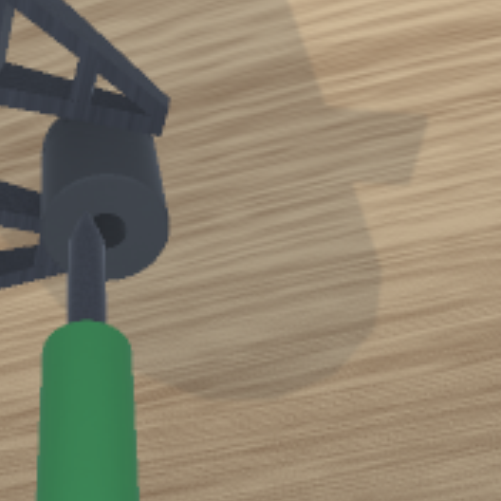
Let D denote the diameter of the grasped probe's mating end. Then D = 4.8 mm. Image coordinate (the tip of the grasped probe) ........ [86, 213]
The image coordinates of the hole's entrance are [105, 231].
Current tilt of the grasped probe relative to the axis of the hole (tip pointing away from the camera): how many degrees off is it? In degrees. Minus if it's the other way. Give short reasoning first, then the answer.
Tip at [86, 213]
30 mm back along its center line: [87, 367]
If it were straight, that would be at [94, 357]
The difference has a component of 10.3 px away from the camera
At about 6.71 px/mm, that's 10.3 / 6.71 = 1.5 mm
Its back end leans asin(1.5 / 30) = 3° that way, so its tip points toward the camera
So: -3
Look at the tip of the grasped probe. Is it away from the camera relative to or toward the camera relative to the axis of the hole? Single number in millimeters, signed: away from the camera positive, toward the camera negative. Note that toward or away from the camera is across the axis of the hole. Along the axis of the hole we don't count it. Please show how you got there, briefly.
Tip at [86, 213], hole at [105, 231]
Gap along the axis ≈ 0.2 mm
Pushed straight in, it lands at [86, 212]
Its miss has a component of 20.1 px toward the camera
Scale that way ≈ 6.1 px/mm
Offset = 20.1 / 6.1 = 3.3 mm
So: -3.3
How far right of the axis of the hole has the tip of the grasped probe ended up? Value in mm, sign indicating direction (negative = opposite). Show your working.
Tip at [86, 213], hole at [105, 231]
Gap along the axis ≈ 0.2 mm
Pushed straight in, it lands at [86, 212]
Its miss has a component of 18.1 px left
Scale that way ≈ 7.3 px/mm
Offset = 18.1 / 7.3 = 2.5 mm
So: -2.5
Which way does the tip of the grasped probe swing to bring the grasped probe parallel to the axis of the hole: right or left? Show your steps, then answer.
Tip at [86, 213]
30 mm back along its center line: [87, 367]
If it were straight, that would be at [94, 357]
The difference has a component of 8.7 px left
At about 8.93 px/mm, that's 8.7 / 8.93 = 1.0 mm
Its back end leans asin(1.0 / 30) = 2° that way, so its tip points right
So: left
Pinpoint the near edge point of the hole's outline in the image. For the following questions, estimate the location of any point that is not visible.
[104, 213]
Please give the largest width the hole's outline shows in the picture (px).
42 px
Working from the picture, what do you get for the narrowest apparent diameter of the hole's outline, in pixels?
35 px
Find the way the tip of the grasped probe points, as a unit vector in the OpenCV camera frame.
[0.00, -0.73, 0.68]
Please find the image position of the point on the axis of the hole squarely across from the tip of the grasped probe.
[105, 231]
